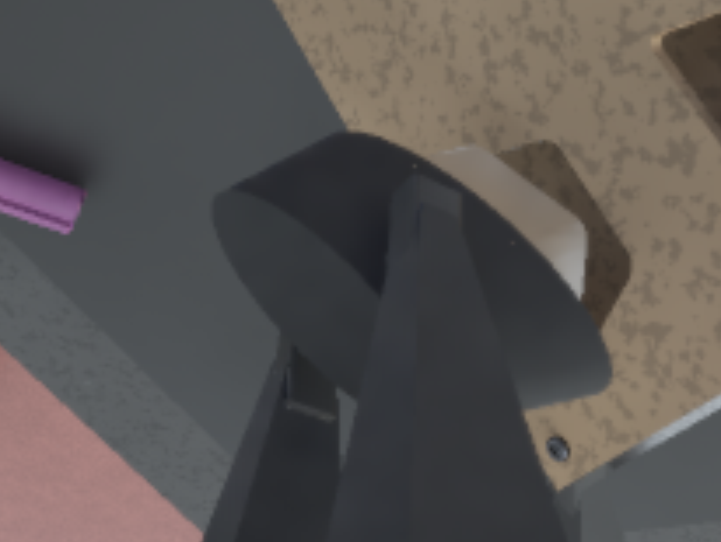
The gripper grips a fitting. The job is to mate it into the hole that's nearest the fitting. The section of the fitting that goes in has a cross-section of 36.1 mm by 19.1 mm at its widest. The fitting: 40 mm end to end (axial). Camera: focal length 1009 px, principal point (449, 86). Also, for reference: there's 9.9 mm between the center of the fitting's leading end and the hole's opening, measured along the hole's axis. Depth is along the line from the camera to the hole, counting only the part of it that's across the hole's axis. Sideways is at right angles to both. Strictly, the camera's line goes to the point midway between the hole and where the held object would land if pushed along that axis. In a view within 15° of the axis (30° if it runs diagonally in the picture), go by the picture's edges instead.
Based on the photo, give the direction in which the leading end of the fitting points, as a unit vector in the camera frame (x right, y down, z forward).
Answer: [0.63, -0.11, 0.77]
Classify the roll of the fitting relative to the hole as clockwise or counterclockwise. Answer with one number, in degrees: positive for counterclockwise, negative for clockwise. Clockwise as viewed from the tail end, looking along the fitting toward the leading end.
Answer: 22.5
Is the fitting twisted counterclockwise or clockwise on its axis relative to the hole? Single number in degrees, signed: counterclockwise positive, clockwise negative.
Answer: 22.5
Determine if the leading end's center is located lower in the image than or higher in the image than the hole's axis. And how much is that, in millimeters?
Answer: Higher, 2 mm
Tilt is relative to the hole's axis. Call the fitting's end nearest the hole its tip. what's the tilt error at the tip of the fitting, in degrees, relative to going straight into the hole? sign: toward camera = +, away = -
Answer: -2.1°
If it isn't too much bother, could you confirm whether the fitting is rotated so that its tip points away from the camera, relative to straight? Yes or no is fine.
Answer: Yes
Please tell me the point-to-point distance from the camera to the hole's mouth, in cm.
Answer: 16.4 cm
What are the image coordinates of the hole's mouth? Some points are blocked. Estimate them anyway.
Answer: (555, 231)
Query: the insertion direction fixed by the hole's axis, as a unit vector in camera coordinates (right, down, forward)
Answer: [0.66, -0.10, 0.74]
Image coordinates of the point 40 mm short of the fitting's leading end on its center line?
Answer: (319, 302)
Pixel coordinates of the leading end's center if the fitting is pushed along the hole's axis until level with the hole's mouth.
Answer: (547, 218)
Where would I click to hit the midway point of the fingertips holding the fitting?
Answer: (368, 250)
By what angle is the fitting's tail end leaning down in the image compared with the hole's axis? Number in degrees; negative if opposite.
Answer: 1.2
